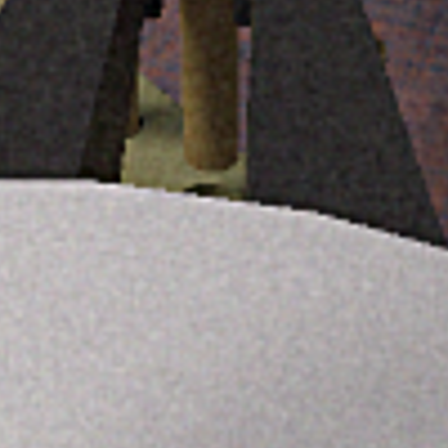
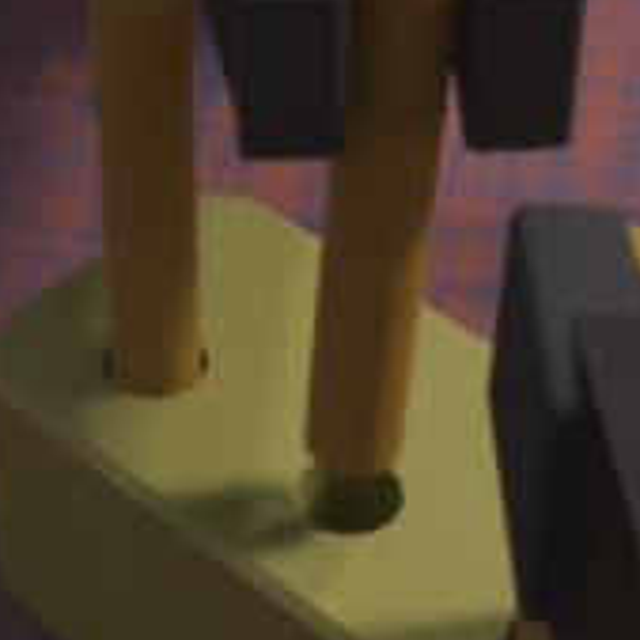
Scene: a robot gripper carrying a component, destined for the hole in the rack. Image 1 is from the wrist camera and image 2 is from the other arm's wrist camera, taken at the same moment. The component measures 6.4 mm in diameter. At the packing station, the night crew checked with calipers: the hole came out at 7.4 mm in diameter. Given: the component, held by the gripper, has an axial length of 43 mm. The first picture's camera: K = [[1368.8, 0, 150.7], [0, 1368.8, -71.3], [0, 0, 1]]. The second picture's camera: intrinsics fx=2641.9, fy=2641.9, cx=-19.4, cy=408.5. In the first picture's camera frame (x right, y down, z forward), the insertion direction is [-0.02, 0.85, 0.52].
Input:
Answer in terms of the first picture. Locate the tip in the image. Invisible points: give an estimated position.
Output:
(212, 154)
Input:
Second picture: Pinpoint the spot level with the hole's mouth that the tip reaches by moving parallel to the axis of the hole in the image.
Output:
(350, 508)
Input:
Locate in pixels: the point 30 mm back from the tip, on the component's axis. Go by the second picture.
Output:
(393, 76)
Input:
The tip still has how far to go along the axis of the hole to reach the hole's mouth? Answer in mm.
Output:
6.4 mm
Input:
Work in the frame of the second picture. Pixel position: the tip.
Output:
(353, 441)
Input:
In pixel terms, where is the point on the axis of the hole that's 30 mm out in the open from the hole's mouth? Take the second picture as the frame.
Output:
(359, 149)
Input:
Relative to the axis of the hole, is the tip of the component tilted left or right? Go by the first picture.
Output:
right
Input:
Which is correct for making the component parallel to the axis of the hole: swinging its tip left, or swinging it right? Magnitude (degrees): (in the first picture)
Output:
left, 3°
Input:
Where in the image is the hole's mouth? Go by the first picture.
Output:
(210, 204)
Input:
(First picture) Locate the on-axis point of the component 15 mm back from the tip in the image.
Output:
(210, 45)
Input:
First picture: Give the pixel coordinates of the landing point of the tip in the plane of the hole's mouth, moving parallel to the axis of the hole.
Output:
(210, 197)
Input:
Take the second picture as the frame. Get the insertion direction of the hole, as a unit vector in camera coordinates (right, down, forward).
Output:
[0.08, 0.70, 0.71]
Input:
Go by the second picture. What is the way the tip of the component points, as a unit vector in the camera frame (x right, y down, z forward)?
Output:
[0.02, 0.70, 0.72]
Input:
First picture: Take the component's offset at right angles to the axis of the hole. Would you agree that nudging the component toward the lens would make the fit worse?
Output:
No
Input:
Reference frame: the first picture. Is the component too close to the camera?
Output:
No.
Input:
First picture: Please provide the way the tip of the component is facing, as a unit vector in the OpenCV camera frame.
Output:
[0.03, 0.86, 0.51]
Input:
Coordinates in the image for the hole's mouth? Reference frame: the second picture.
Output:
(348, 494)
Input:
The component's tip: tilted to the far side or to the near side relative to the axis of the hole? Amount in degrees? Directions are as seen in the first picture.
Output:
0°
